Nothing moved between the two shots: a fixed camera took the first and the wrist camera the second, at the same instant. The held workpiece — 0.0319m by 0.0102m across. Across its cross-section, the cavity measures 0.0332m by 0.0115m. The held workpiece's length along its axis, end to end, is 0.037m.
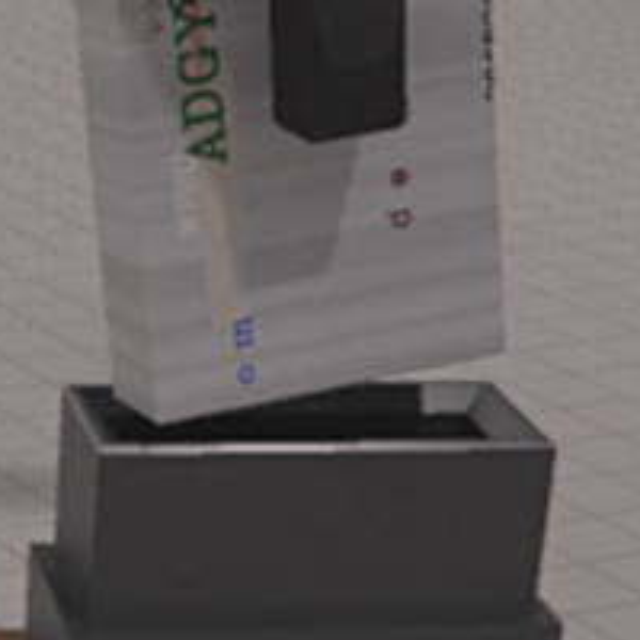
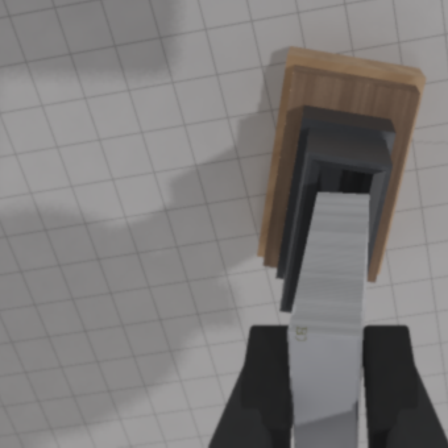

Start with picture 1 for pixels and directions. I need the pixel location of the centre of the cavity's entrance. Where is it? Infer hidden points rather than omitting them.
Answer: (304, 412)
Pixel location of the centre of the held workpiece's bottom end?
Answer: (309, 376)
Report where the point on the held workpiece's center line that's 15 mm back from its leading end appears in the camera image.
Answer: (296, 201)
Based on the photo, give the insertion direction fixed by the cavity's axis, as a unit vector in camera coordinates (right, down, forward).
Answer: [-0.04, 0.90, 0.44]
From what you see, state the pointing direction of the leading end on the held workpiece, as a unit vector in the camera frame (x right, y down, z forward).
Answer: [0.12, 0.92, 0.38]
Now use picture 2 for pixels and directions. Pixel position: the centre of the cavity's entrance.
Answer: (333, 243)
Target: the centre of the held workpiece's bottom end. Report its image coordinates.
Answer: (343, 256)
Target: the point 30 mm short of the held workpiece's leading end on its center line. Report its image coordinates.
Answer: (328, 376)
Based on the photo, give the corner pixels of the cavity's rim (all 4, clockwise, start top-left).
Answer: (319, 169), (374, 178), (345, 310), (295, 302)
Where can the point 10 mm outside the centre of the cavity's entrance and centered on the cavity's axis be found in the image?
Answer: (333, 269)
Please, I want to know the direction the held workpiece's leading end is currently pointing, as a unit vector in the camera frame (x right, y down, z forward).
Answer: [0.10, -0.45, 0.89]
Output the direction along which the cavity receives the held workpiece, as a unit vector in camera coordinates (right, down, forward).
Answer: [0.00, -0.33, 0.94]
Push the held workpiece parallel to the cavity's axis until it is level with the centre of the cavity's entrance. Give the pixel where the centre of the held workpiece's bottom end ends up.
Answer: (342, 246)
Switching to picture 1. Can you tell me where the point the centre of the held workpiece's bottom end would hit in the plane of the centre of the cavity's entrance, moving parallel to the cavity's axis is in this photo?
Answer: (305, 420)
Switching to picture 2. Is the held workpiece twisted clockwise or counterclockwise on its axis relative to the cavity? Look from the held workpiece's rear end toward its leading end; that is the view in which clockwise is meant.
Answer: Counterclockwise
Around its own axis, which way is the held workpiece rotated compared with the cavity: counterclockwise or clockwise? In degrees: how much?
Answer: Counterclockwise, 10°
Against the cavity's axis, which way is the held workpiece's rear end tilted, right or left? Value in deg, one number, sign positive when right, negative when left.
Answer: -6
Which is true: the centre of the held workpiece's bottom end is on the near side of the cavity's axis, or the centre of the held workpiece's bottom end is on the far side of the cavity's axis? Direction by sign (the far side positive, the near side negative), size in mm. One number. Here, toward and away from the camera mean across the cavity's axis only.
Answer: 0.9
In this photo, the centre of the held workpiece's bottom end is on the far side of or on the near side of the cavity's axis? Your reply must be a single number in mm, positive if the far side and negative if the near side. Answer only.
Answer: 0.9
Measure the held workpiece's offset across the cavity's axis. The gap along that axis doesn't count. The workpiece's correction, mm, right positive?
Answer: -2.0 mm
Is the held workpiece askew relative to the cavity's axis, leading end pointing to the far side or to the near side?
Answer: Near side
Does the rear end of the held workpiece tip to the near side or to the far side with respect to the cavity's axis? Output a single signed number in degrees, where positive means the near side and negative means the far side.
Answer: -7
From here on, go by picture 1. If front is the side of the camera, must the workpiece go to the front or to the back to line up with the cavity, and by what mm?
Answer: To the back, 2.2 mm.
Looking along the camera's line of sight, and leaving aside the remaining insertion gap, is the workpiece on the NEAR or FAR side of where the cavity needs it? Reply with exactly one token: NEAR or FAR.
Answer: NEAR
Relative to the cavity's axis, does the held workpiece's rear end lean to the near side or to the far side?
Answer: Far side
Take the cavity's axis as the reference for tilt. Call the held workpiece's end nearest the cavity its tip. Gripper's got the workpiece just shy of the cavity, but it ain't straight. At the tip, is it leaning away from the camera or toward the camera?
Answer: Toward
